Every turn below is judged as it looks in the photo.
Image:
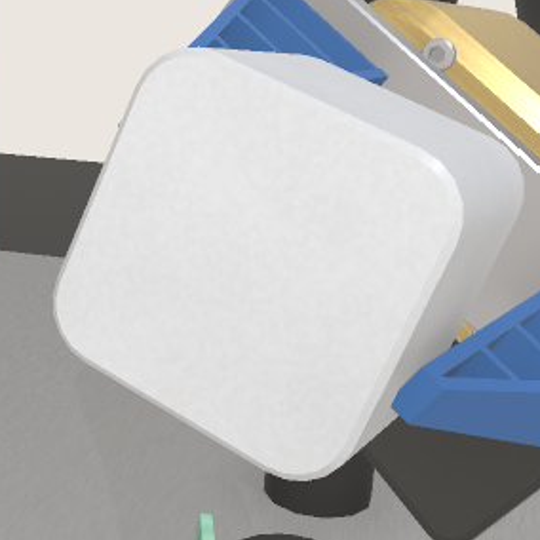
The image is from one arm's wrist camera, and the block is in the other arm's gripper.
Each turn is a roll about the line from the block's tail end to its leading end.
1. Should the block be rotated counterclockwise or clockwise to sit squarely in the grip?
clockwise
